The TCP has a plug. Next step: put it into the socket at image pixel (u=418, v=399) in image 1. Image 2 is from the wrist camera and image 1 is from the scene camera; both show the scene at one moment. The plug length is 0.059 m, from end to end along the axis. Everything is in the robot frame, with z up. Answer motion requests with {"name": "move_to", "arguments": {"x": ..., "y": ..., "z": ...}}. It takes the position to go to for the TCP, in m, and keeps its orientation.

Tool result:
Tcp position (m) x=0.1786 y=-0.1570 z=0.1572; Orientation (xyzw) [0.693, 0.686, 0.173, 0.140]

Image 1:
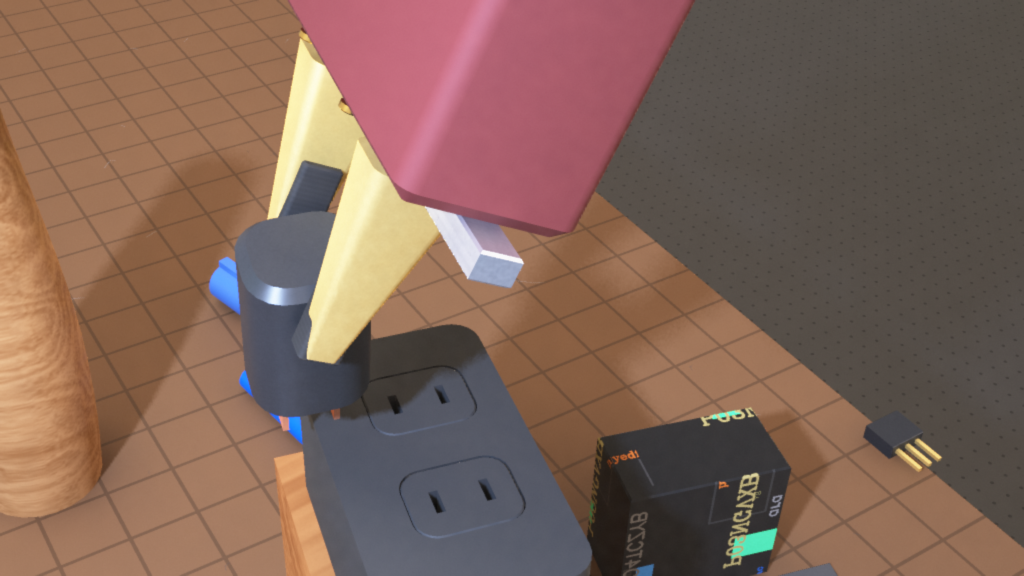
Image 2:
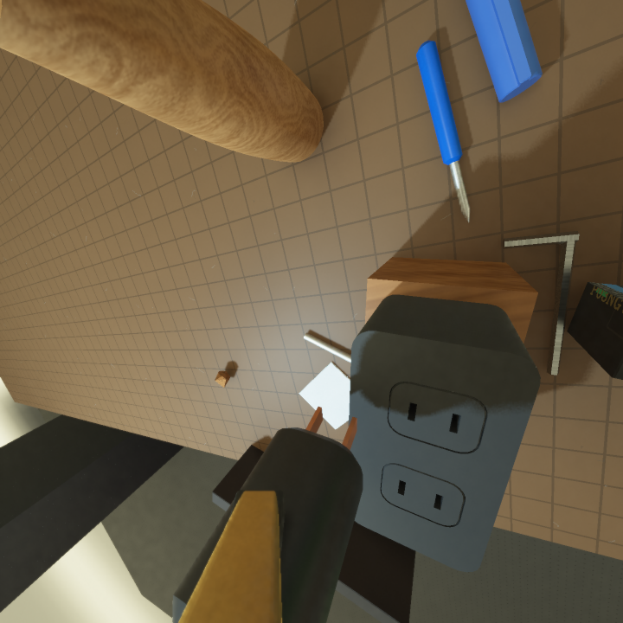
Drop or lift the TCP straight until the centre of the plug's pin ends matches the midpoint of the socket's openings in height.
{"name": "move_to", "arguments": {"x": 0.1786, "y": -0.1570, "z": 0.1499}}
